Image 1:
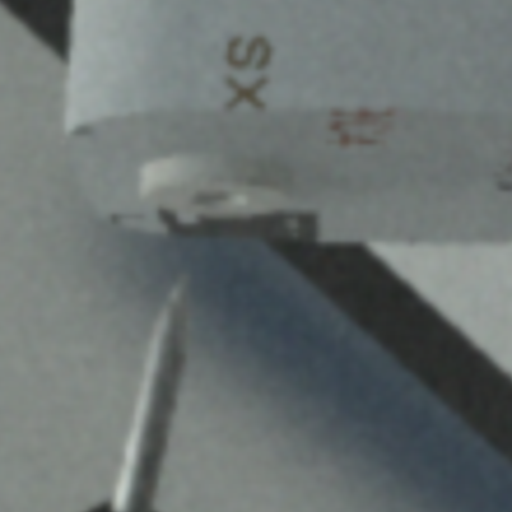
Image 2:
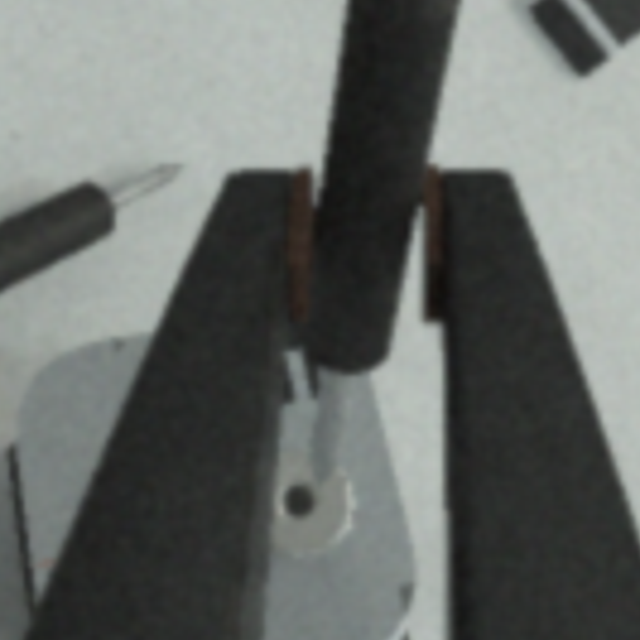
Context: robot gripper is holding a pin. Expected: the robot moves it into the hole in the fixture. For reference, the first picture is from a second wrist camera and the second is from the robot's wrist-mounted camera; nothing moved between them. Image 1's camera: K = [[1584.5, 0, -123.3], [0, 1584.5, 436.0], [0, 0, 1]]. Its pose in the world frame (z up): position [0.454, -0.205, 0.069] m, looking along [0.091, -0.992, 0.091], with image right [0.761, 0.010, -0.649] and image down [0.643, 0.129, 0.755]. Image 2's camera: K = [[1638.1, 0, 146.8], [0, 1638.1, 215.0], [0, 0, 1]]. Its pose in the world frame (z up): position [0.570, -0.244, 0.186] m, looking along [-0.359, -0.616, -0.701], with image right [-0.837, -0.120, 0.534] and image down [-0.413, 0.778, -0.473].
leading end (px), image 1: (184, 274)
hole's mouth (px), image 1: (216, 200)
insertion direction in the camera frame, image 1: [0.08, -0.99, 0.07]
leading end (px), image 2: (319, 486)
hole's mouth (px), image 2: (297, 499)
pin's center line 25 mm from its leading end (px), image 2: (346, 327)
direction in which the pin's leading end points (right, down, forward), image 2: [-0.04, 0.75, 0.66]
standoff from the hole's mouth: 6 mm
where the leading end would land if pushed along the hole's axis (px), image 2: (318, 504)
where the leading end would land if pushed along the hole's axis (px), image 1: (189, 196)
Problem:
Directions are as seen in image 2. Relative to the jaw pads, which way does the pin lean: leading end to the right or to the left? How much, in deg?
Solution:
8° left
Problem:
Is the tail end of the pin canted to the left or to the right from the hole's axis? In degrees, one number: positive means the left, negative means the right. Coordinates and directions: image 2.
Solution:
-5
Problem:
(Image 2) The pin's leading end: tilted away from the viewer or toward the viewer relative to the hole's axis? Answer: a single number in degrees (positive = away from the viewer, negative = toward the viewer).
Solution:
-22
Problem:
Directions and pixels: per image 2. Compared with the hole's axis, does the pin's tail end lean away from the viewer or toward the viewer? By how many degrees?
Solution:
22° away
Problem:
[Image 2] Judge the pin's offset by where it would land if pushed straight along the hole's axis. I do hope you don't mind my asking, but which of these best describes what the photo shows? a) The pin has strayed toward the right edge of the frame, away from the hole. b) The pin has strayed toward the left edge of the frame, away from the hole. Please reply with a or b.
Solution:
a
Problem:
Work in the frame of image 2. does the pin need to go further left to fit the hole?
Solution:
yes
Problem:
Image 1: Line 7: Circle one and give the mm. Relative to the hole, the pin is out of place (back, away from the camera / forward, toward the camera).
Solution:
Forward, toward the camera, 1 mm
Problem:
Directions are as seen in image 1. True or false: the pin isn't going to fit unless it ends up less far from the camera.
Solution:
False
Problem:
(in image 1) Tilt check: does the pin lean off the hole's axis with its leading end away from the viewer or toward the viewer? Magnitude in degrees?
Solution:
21° toward
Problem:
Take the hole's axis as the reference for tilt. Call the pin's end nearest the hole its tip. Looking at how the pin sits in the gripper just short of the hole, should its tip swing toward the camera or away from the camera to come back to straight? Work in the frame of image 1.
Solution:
Its tip should swing 21° away from the camera.
